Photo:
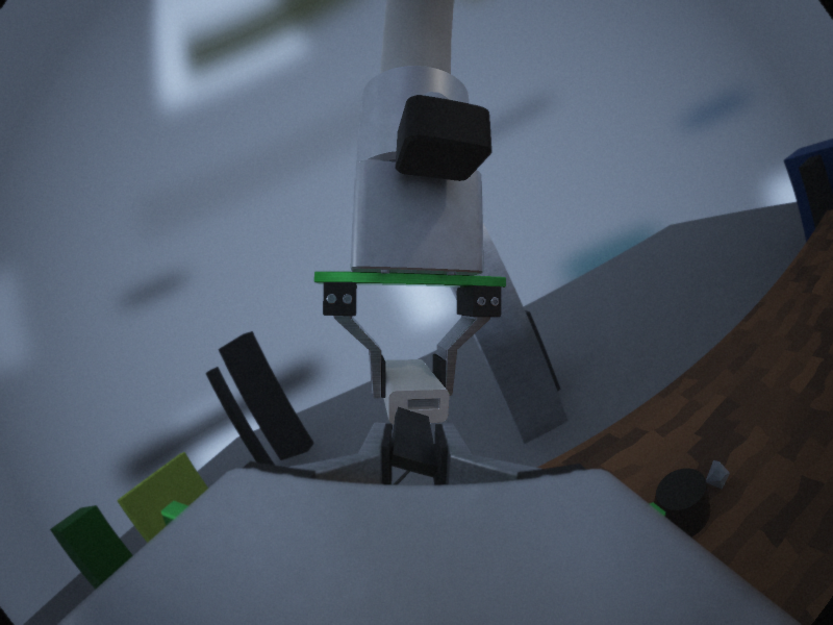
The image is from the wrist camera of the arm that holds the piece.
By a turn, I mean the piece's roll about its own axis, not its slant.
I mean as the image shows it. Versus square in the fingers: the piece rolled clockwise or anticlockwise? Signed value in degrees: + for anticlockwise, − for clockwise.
-17.7

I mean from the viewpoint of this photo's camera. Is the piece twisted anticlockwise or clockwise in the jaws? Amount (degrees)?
clockwise, 17.7°

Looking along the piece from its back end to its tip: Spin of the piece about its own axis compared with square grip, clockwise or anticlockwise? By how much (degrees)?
clockwise, 17.7°

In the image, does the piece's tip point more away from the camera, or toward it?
away
